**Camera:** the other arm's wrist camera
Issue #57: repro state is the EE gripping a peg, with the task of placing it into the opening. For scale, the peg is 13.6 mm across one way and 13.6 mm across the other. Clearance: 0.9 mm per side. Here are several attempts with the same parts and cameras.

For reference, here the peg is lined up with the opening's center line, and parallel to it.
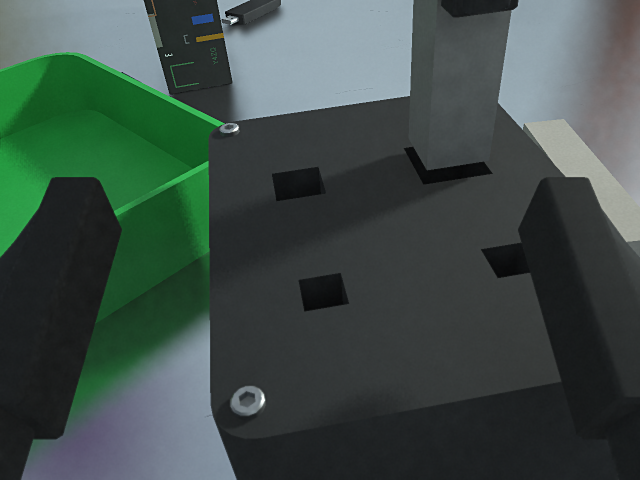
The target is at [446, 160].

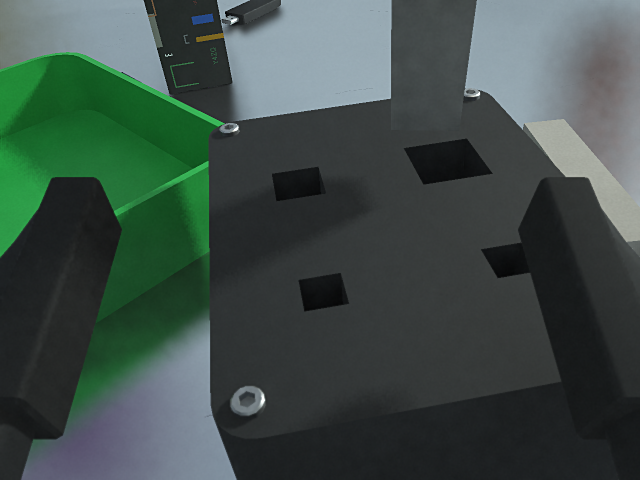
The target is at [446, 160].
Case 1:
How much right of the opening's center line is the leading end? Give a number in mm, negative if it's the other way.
-5.3
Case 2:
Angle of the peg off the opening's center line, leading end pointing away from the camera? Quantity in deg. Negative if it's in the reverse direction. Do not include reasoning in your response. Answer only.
12

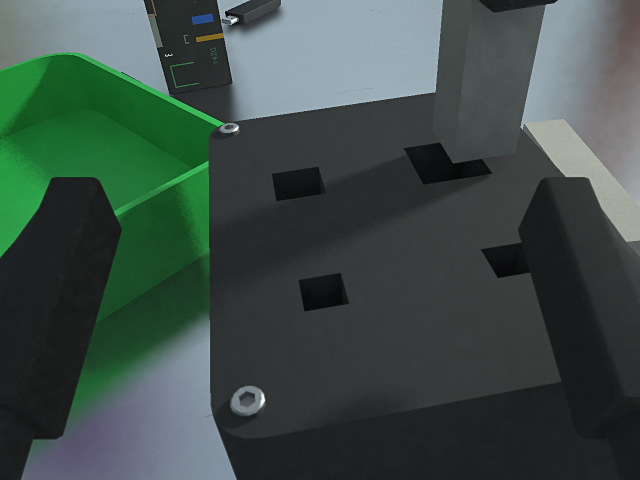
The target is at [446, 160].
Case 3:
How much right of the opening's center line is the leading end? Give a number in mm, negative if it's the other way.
5.1
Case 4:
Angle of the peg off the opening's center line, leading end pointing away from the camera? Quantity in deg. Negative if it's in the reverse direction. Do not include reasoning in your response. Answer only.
2
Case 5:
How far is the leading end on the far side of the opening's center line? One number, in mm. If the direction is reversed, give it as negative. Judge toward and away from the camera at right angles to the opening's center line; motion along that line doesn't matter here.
2.3

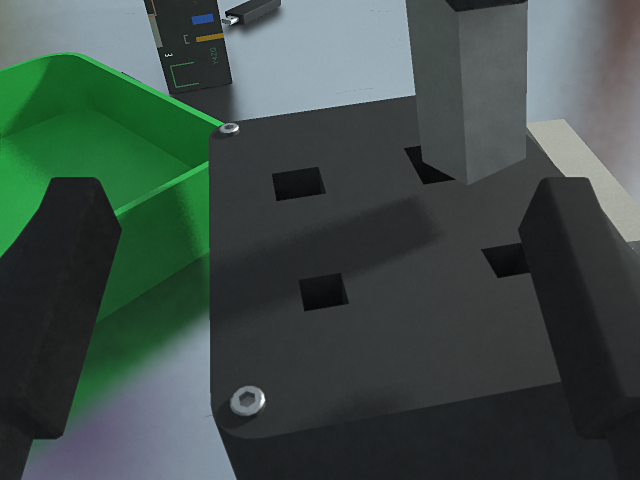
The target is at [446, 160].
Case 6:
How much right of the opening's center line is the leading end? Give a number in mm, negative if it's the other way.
5.3
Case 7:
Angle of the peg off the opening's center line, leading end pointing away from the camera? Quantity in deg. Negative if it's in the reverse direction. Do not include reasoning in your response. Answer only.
-4
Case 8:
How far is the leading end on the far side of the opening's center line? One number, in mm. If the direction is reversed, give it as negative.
-13.6

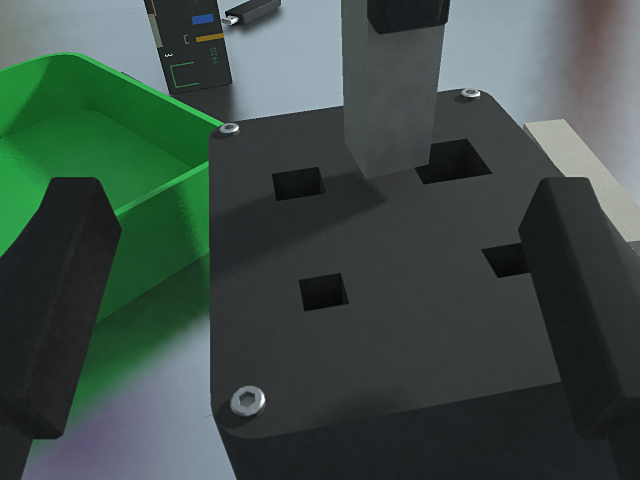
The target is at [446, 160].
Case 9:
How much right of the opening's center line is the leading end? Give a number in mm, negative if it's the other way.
-13.2
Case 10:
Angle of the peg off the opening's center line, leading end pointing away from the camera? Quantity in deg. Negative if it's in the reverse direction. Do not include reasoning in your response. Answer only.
6
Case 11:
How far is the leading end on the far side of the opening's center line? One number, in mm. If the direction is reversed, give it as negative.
-6.9

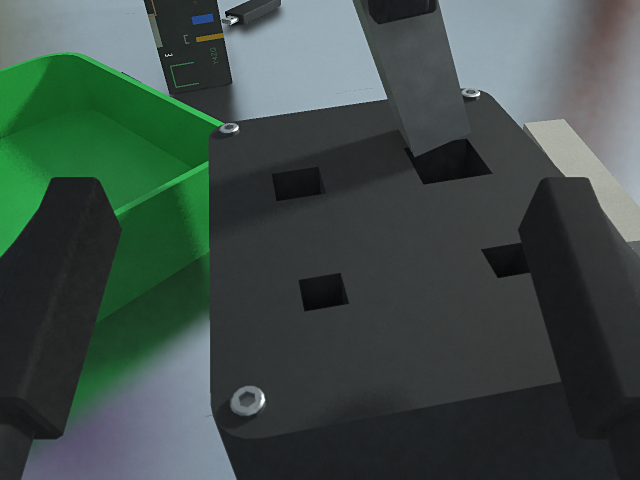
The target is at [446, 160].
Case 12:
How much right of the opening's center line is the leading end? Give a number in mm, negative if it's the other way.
-3.5
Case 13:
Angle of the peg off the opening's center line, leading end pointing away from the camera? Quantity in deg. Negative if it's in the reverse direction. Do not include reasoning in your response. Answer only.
7
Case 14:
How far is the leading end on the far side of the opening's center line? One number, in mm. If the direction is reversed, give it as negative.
9.2

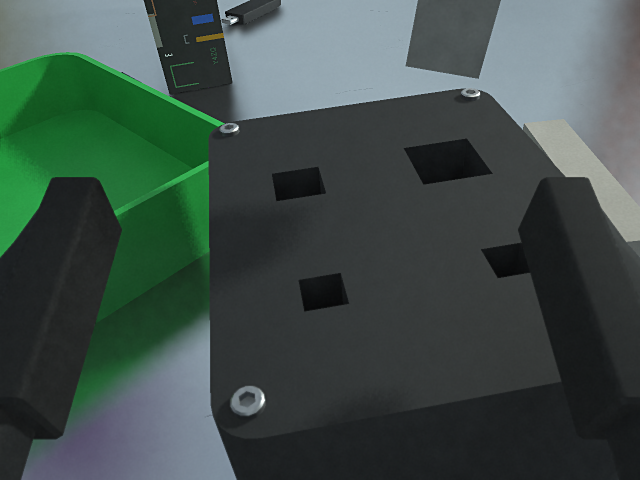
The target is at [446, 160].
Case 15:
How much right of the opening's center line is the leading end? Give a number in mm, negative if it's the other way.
-2.2
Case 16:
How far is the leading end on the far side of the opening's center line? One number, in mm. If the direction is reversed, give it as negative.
-1.0

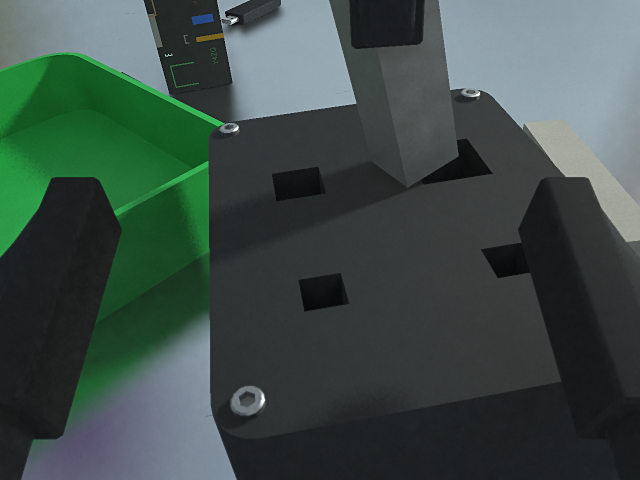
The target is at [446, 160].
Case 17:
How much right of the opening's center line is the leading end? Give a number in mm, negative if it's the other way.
-7.1
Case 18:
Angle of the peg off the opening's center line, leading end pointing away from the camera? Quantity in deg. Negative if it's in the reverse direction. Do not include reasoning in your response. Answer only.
5
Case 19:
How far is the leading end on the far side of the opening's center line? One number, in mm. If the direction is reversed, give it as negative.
-2.8
